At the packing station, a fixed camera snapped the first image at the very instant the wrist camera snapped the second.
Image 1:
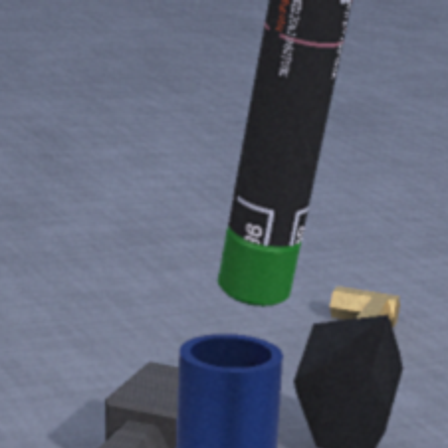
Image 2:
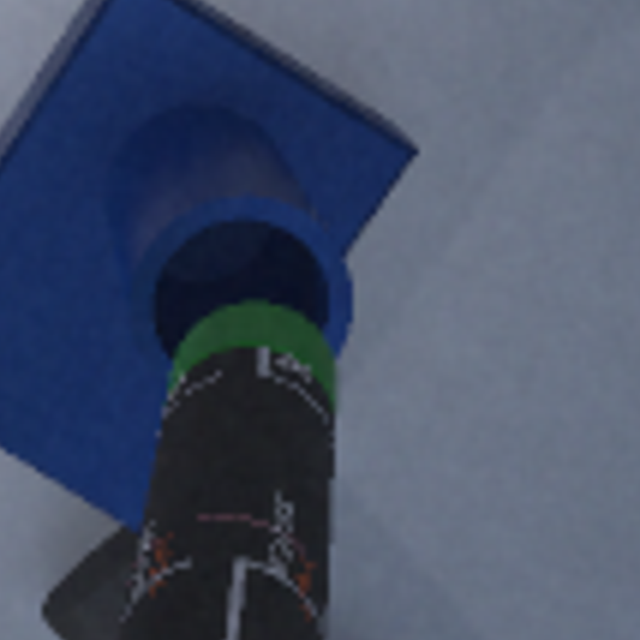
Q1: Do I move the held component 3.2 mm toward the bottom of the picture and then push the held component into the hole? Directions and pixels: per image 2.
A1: Not yet. That move goes the wrong way. Swing the held component's rear end 7° right and 6° toward the top of the picture, pivoting on its leading end. Shift the held component 3.2 mm toward the top of the picture. Then slide it straight in.
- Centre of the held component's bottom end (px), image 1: x=253, y=292
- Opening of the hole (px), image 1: x=231, y=352
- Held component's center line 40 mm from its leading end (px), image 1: x=299, y=55
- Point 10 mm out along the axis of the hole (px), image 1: x=234, y=295
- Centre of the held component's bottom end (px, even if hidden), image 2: x=254, y=376
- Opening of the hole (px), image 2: x=241, y=306
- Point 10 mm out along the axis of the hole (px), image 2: x=251, y=333
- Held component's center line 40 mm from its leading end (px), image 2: x=229, y=585
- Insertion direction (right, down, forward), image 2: [0.09, -0.28, 0.96]
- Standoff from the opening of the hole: 10.4 mm
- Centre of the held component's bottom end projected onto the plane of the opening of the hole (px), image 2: x=243, y=346
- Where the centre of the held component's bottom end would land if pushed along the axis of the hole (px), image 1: x=249, y=351
